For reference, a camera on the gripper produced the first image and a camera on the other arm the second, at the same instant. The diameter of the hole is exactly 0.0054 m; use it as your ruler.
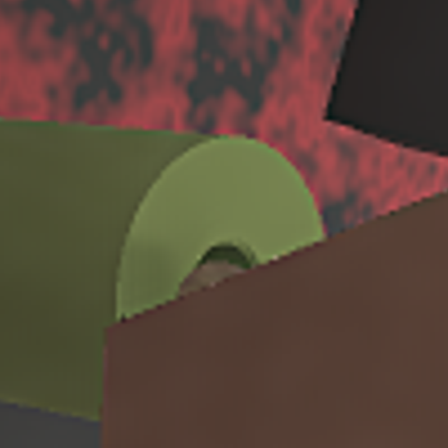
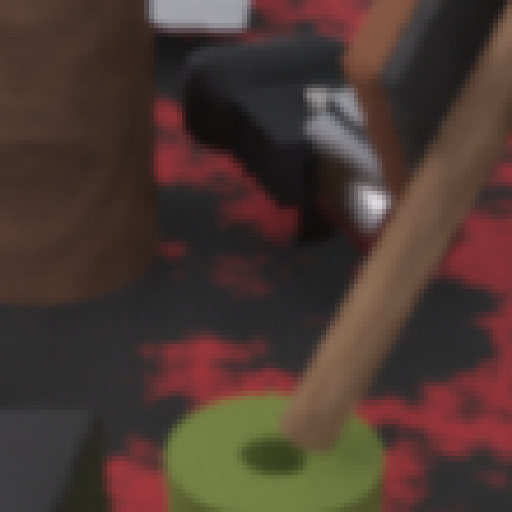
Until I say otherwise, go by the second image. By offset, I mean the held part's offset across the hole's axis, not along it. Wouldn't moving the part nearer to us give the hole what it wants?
Yes
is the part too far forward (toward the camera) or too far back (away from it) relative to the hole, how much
too far back, 0.8 mm
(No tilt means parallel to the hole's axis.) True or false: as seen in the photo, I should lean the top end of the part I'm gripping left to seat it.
True
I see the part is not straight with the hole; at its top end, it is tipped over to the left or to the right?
It is tipped to the right.
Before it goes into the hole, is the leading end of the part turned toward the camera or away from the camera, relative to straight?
toward
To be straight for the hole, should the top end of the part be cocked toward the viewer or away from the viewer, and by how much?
Toward the viewer, 7°
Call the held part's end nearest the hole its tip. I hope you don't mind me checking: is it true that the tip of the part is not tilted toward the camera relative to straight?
No
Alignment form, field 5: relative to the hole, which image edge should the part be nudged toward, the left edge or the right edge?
Left edge
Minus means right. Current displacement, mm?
-2.3 mm
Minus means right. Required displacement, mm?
2.3 mm
